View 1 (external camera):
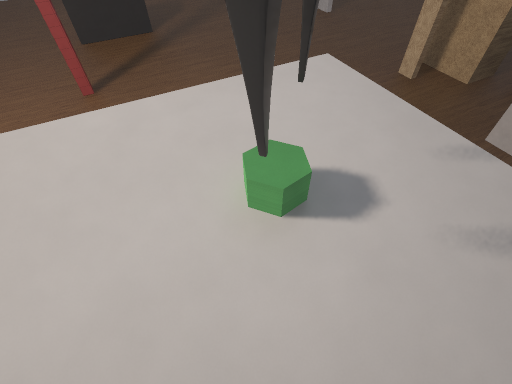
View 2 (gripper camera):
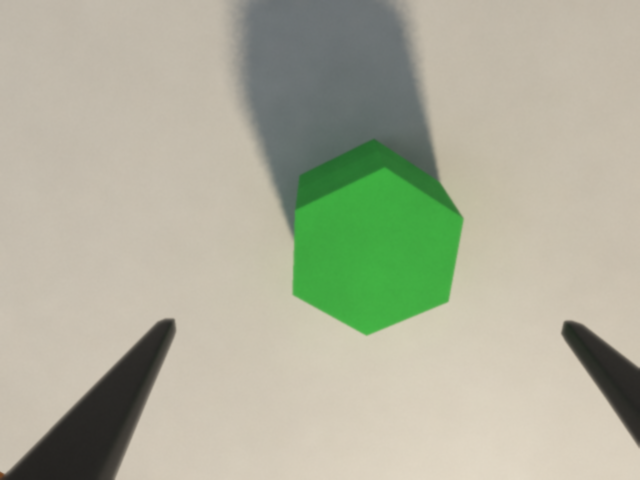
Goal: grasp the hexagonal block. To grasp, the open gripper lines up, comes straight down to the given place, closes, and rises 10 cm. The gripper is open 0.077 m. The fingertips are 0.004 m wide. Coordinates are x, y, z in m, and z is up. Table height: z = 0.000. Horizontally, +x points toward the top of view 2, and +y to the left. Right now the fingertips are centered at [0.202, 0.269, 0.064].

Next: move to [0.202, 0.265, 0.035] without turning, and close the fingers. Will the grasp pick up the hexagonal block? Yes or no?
No

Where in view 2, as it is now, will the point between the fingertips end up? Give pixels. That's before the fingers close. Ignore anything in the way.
[374, 259]

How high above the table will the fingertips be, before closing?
0.035 m
